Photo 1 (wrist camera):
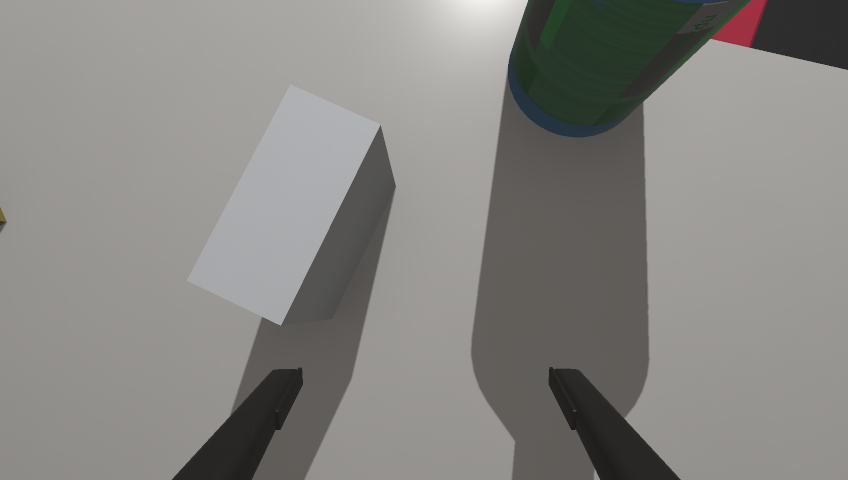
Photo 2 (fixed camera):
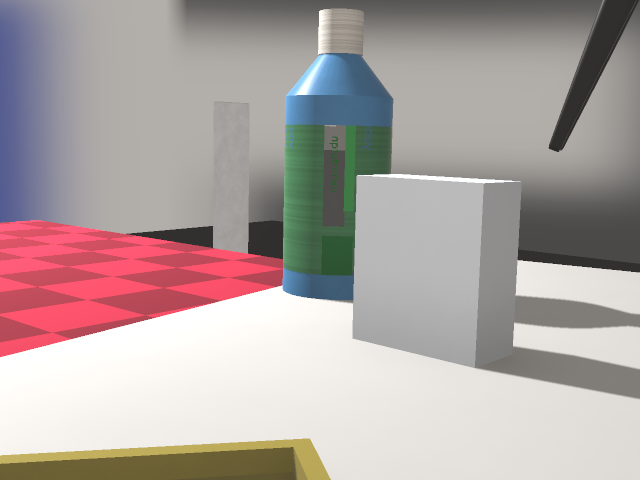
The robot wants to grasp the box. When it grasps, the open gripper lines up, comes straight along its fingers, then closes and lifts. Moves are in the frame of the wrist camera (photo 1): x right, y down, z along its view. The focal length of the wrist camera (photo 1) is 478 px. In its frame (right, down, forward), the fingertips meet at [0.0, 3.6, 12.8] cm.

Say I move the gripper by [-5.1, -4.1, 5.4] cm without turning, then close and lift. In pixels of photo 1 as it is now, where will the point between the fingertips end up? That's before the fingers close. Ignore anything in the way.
[290, 227]

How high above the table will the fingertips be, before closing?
4.7 cm

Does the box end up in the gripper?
Yes.

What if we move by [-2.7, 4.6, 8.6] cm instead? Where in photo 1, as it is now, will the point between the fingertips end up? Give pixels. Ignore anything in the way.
[363, 422]

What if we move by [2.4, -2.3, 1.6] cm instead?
[504, 284]
